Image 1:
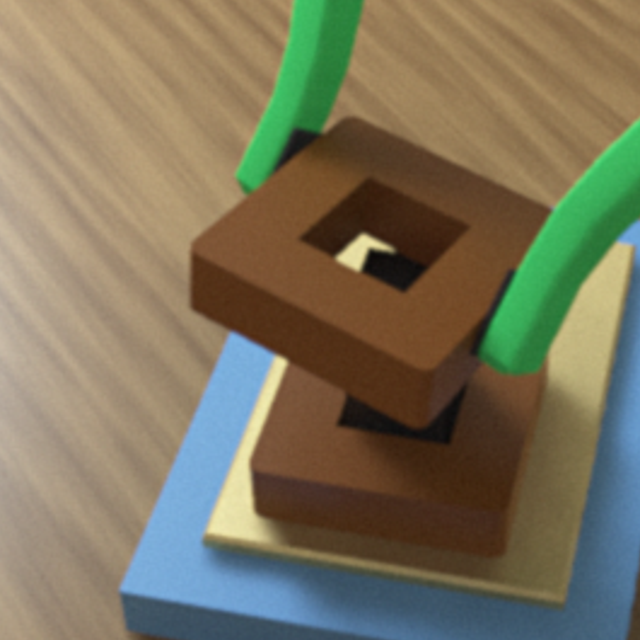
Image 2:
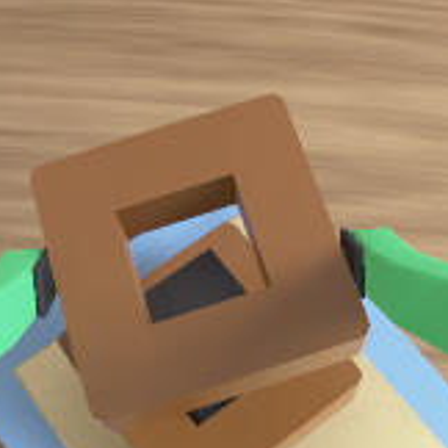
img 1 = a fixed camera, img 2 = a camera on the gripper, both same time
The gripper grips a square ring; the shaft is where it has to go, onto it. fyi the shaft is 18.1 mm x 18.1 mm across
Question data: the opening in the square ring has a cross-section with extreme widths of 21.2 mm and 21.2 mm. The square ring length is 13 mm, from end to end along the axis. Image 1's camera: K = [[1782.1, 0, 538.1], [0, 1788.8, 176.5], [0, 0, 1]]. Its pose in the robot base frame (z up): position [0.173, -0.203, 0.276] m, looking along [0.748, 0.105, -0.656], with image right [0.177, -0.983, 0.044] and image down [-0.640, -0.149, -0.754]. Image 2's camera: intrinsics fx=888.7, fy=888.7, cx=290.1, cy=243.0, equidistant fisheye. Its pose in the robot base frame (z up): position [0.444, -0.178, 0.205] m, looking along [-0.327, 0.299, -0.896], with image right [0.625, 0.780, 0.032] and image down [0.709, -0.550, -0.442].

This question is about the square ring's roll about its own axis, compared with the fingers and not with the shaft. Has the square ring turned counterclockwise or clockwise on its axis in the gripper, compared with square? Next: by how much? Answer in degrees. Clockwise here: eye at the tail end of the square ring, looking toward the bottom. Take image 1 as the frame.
14° counterclockwise
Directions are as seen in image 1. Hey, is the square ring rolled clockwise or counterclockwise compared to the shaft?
clockwise
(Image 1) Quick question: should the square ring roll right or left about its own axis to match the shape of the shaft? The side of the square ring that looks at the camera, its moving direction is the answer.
right
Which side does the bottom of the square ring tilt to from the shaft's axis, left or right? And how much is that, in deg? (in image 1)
5° left
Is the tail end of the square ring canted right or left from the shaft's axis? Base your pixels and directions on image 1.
right
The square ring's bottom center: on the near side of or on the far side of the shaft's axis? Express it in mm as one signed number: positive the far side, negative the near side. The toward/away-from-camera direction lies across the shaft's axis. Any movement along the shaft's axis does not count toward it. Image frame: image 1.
-3.7
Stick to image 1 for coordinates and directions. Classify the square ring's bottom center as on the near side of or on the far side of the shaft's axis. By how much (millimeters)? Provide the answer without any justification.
3.7 mm to the near side
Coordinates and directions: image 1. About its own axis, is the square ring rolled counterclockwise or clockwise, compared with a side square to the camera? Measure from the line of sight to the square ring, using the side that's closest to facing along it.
clockwise
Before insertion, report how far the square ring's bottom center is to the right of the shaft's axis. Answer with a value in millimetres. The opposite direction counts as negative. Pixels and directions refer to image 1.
-4.6
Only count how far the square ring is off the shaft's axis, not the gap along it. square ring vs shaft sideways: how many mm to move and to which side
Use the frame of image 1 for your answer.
4.6 mm, right
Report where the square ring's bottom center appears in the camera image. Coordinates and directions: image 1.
(379, 291)
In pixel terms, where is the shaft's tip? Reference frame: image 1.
(405, 289)
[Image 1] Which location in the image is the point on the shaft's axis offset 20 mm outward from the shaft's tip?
(405, 204)
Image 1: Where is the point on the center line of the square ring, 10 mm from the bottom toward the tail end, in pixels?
(384, 247)
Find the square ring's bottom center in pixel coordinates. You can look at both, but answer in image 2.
(198, 273)
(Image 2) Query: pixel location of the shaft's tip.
(199, 310)
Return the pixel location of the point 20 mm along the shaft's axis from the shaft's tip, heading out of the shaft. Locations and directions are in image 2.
(191, 263)
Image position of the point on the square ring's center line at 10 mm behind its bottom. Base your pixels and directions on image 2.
(193, 254)
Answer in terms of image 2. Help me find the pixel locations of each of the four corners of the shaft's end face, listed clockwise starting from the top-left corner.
(130, 302), (209, 247), (269, 318), (188, 377)
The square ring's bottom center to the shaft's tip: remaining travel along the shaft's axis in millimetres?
3.4 mm
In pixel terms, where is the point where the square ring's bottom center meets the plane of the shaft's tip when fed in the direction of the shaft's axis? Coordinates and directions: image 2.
(199, 280)
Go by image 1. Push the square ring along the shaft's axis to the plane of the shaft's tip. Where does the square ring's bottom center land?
(379, 305)
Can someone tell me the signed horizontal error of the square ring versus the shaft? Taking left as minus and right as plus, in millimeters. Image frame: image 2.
+0.9 mm
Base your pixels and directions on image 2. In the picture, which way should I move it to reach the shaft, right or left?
left
